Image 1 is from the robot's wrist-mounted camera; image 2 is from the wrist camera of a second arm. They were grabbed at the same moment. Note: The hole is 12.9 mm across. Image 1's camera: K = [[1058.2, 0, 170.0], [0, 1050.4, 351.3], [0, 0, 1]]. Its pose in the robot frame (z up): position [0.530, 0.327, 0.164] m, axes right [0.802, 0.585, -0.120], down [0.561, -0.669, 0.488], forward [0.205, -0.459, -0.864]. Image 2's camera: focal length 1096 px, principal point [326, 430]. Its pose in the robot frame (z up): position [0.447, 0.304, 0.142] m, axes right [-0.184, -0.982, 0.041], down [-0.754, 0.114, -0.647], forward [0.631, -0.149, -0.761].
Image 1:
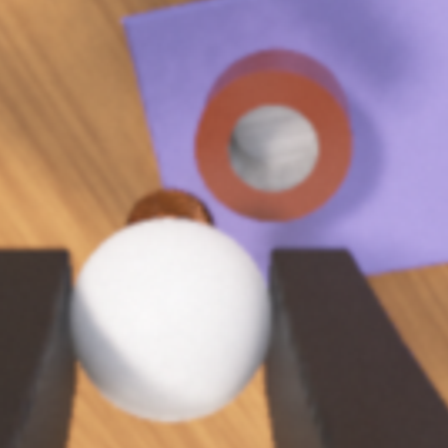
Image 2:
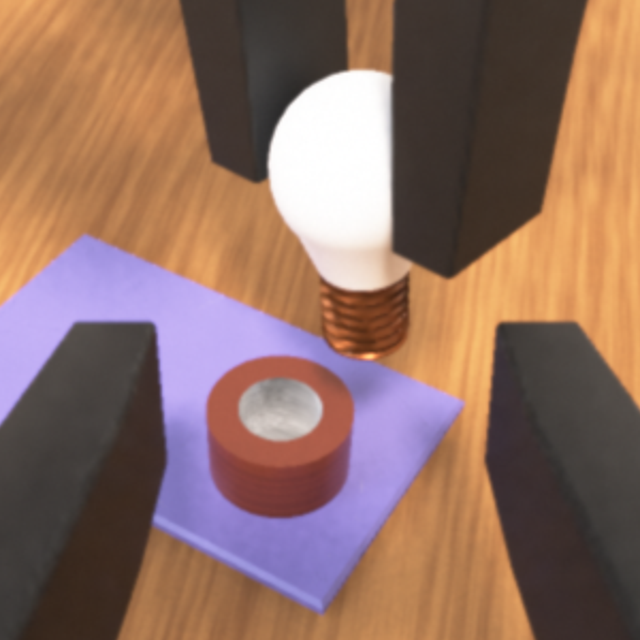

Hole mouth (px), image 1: [272, 149]
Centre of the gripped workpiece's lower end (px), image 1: [170, 228]
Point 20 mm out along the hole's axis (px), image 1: [266, 199]
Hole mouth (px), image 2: [280, 408]
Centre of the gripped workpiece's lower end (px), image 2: [365, 333]
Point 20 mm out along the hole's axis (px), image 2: [281, 313]
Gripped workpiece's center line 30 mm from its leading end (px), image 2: [360, 134]
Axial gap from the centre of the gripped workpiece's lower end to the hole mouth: 21.9 mm
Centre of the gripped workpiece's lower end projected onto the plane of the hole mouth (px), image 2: [355, 438]
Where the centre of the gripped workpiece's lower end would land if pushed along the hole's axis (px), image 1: [188, 171]

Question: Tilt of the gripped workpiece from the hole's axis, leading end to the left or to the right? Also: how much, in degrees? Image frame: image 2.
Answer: Right, 5°

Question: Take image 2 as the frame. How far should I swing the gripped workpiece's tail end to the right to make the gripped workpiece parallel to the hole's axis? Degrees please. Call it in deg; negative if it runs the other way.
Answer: 5

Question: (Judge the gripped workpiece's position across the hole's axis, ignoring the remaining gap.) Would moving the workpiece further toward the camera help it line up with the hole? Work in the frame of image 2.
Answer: No

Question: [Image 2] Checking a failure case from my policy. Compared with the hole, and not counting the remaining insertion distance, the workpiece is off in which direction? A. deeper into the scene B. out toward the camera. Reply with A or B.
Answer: B

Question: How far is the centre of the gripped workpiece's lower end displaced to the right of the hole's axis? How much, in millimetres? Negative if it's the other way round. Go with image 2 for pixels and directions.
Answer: 11.7

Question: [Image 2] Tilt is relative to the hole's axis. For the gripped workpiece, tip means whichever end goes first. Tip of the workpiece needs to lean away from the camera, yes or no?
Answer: Yes

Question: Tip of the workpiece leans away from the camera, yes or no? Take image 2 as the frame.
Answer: No

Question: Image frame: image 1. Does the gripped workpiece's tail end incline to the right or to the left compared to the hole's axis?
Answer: Right

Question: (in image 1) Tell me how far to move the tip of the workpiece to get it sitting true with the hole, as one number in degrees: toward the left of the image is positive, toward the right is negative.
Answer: -7°
